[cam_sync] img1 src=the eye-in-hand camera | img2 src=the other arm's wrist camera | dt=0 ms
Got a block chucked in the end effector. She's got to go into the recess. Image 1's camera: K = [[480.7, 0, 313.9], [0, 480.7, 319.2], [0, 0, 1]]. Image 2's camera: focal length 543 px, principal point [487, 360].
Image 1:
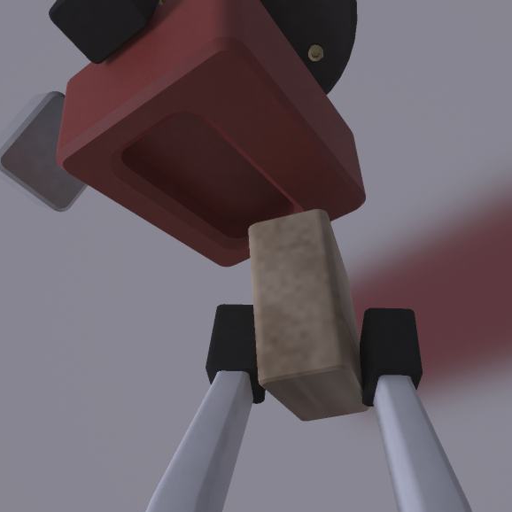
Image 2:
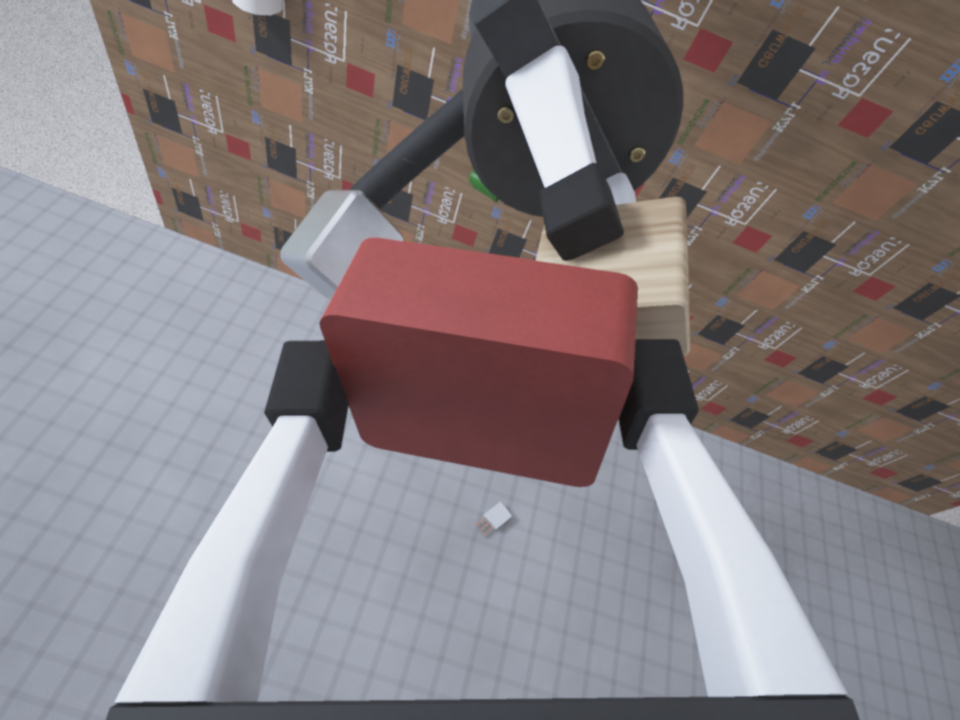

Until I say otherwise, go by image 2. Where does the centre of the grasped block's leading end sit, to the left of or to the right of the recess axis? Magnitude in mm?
23.0 mm right
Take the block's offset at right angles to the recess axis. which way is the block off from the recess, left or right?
right
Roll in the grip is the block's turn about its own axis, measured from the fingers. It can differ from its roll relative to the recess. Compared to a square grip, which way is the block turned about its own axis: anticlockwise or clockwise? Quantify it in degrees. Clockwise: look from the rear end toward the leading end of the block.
13° anticlockwise
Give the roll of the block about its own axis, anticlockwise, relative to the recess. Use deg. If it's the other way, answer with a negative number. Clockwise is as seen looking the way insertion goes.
-18
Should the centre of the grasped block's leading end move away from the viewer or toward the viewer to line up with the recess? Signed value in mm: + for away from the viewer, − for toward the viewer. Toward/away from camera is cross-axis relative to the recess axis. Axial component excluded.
-6.3
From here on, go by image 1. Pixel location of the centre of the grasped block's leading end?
[303, 256]
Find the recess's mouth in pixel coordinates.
[216, 193]
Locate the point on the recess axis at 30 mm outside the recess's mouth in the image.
[220, 321]
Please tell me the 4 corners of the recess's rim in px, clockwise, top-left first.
[112, 164], [189, 114], [301, 217], [235, 248]
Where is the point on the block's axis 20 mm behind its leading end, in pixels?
[313, 333]
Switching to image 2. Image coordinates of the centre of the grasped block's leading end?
[605, 335]
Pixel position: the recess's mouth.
[494, 322]
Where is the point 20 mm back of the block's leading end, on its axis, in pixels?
[611, 271]
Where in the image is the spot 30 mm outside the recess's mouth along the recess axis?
[520, 228]
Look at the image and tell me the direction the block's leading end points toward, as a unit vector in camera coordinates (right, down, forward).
[-0.21, 0.78, -0.59]
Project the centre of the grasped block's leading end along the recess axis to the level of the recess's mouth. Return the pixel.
[602, 361]
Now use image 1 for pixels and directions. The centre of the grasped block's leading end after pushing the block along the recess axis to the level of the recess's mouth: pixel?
[300, 231]
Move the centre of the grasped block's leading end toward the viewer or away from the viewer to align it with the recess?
Toward
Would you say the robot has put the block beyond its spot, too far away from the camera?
Yes
